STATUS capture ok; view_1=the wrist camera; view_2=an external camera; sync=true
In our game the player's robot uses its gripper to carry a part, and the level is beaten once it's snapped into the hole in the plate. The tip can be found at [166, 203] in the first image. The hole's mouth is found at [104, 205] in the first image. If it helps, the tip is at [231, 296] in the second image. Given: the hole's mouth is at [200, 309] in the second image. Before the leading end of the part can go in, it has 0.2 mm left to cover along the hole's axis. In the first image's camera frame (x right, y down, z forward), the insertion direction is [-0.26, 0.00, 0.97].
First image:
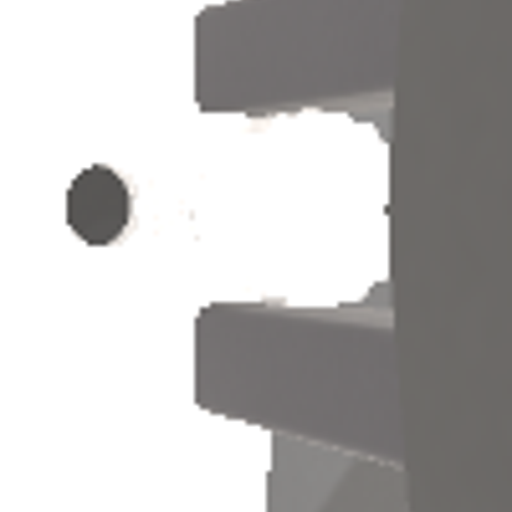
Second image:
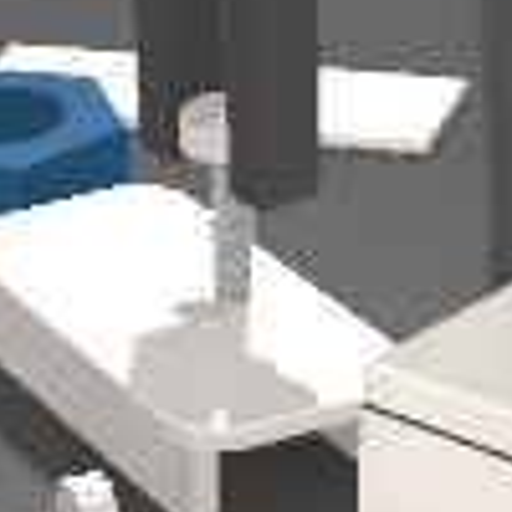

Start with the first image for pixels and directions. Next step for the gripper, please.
Shift the part 5 mm towards the camera. Then slide it straight in.
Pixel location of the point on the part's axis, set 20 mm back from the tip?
[288, 207]
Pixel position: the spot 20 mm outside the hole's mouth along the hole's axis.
[221, 205]
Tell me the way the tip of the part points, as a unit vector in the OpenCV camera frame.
[-0.24, -0.02, 0.97]
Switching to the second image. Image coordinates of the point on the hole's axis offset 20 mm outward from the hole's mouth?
[200, 153]
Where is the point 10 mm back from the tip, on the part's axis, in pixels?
[231, 221]
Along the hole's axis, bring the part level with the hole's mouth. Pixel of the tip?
[231, 298]
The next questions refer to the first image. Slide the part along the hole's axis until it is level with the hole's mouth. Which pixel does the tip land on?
[165, 203]
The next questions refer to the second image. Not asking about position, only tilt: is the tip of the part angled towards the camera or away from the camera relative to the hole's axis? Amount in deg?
away, 1.3°
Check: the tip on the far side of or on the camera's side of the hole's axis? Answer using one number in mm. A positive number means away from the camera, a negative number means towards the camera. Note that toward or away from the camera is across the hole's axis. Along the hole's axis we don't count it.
+3
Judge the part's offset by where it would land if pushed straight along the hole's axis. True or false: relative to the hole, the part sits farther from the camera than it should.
True
